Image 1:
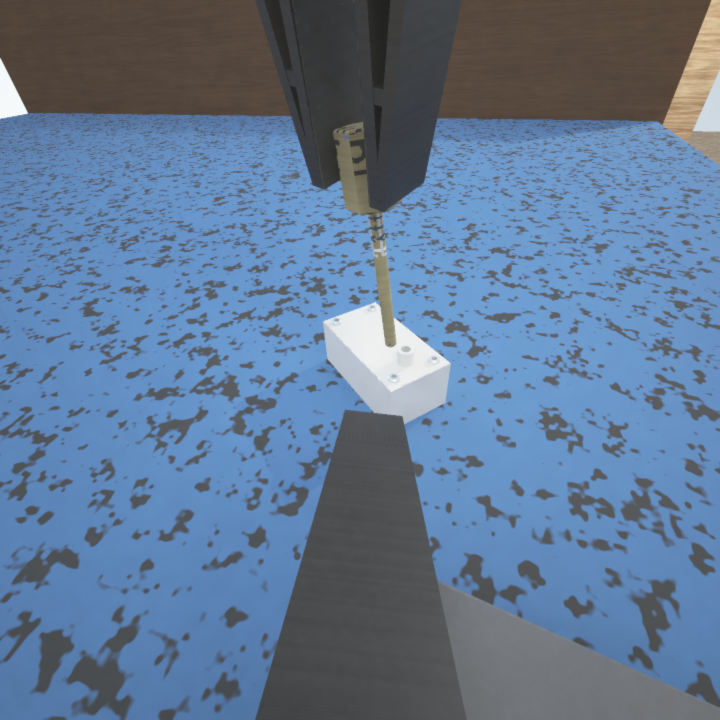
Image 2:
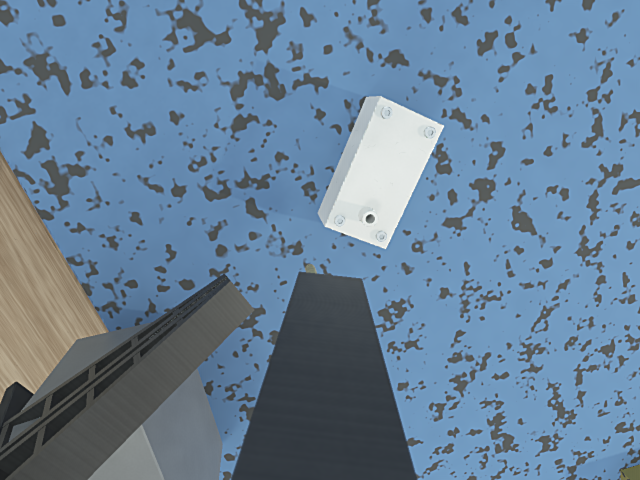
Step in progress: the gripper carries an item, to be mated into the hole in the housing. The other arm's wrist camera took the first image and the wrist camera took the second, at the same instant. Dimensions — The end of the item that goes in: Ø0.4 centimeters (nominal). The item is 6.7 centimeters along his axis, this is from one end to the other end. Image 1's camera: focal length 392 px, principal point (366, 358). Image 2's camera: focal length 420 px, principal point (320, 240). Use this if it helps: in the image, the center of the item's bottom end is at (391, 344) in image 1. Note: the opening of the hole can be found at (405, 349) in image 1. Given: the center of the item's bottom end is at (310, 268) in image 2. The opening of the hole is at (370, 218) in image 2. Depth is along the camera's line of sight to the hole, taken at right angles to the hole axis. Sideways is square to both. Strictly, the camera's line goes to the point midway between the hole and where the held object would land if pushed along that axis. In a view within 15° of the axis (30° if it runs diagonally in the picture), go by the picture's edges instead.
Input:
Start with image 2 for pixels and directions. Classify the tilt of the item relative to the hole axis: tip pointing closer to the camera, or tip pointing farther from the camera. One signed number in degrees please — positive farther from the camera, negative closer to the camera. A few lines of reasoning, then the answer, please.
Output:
If it were straight, the item would be seen about 23° from end-on
It's seen about 16° from end-on
Its tail end leans 23 - 16 = 7° closer to the camera, so its tip points farther from the camera
=> +7
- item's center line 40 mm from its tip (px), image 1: (377, 231)
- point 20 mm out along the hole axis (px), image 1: (407, 312)
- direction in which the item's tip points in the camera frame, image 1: [0.14, 0.79, 0.60]
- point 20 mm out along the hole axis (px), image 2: (381, 231)
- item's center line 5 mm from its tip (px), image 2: (311, 271)
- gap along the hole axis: 28.0 mm
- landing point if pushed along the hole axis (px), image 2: (303, 246)
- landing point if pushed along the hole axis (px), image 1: (390, 401)
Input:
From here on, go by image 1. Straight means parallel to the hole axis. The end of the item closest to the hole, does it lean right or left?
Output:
It leans right.
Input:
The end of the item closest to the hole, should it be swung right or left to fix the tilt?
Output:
It should be swung left.
